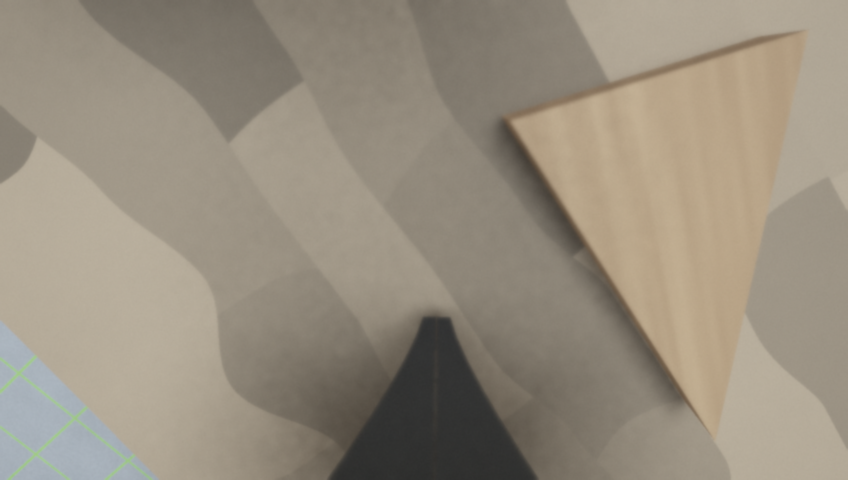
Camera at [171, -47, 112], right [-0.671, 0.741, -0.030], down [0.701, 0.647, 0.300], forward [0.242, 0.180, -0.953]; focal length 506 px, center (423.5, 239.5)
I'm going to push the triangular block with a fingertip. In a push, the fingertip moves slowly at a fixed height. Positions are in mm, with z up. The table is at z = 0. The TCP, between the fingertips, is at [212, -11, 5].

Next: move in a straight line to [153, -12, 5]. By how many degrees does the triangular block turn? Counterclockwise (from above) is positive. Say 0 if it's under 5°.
-32
